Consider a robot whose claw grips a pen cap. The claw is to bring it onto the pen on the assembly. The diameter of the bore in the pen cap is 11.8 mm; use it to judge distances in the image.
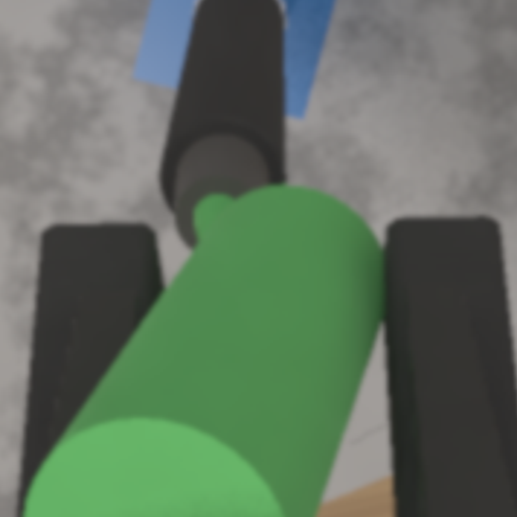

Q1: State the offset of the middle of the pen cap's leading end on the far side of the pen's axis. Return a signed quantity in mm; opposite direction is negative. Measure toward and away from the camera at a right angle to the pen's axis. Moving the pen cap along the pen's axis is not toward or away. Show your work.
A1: Leading end at x=294, y=277, pen at x=215, y=247
Gap along the axis ≈ 30.8 mm
Pushed straight on, it lands at x=291, y=152
Its miss has a component of 98.1 px toward the camera
Scale that way ≈ 9.53 px/mm
Offset = 98.1 / 9.53 = 10.3 mm
Answer: -10.3
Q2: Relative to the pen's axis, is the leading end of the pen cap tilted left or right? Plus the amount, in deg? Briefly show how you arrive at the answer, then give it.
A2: Leading end at x=294, y=277
30 mm back along its center line: x=197, y=467
If it were straight, that would be at x=298, y=475
The difference has a component of 101.8 px left
At about 16.46 px/mm, that's 101.8 / 16.46 = 6.2 mm
Its tail end leans asin(6.2 / 30) = 12° that way, so its leading end points right
Answer: 12° right
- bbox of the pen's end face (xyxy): [200, 232, 230, 261]
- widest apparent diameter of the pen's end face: 31 px
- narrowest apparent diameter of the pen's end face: 29 px
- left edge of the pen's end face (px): x=199, y=246
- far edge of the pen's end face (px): x=214, y=261
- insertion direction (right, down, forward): [0.00, -0.19, 0.98]
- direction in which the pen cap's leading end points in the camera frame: [0.21, -0.19, 0.96]
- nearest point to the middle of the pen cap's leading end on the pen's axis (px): x=200, y=392
